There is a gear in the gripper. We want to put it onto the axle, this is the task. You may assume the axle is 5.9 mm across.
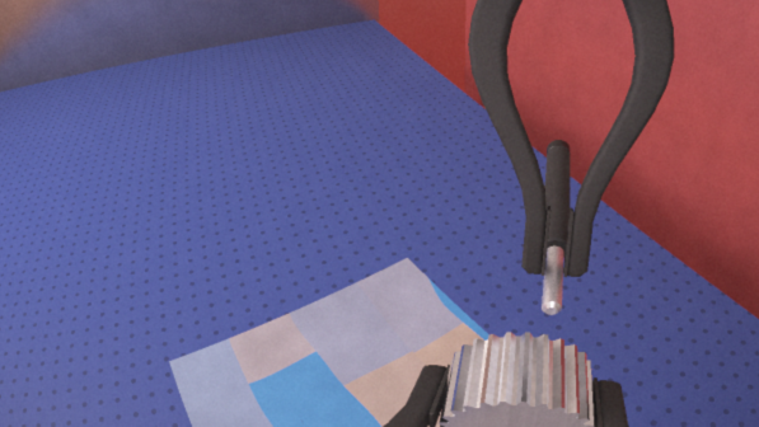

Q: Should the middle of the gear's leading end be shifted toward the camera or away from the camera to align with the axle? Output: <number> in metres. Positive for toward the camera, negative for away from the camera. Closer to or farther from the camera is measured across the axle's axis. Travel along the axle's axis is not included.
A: 0.000
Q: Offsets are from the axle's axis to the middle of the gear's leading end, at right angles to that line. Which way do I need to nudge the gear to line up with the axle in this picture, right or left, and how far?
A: Right, 7 mm
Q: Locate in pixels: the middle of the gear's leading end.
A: (520,371)
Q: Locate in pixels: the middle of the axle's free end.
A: (551,311)
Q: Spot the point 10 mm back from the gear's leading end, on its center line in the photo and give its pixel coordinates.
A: (518,403)
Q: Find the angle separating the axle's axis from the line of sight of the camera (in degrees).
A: 51
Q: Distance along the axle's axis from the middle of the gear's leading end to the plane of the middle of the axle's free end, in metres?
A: 0.022 m
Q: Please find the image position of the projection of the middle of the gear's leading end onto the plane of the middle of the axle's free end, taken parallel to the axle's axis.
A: (528,308)
